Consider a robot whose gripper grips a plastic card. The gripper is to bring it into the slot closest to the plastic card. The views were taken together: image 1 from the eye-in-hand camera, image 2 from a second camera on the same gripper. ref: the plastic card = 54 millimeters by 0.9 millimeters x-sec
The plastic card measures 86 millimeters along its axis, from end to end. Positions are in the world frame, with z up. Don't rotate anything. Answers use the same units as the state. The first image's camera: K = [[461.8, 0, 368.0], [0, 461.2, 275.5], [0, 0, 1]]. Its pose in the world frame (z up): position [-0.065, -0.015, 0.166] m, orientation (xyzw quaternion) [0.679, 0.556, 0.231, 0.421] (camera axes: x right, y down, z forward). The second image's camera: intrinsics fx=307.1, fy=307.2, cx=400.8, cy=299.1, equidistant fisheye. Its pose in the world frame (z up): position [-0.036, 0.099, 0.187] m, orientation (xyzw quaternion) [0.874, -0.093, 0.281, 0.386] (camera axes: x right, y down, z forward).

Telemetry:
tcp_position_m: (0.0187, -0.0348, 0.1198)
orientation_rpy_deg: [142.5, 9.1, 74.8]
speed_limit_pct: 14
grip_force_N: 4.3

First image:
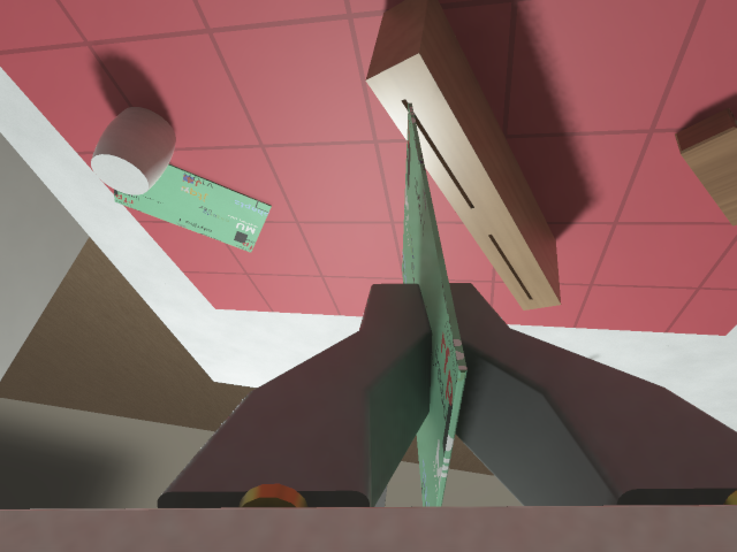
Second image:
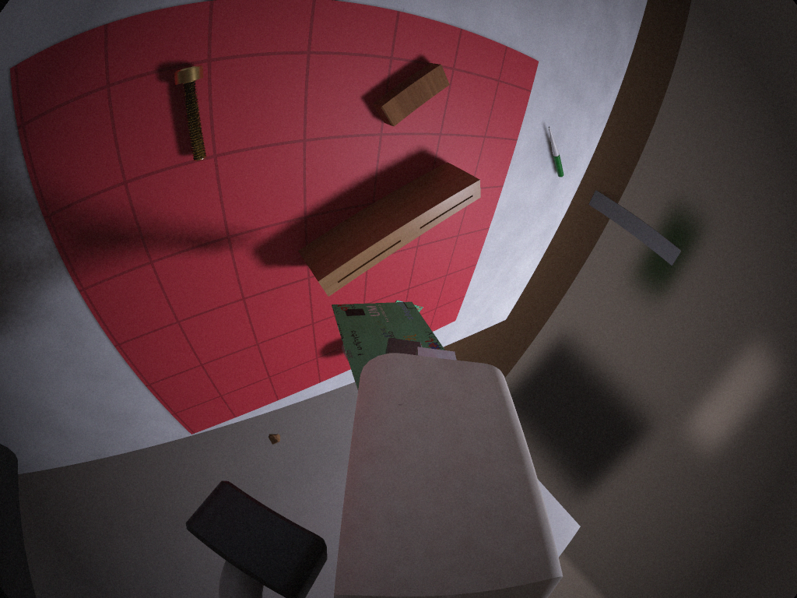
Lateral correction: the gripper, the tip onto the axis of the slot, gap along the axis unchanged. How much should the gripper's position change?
(0.0163, 0.0057, 0.0000)

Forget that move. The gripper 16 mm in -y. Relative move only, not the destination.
(0.0000, -0.0160, 0.0000)
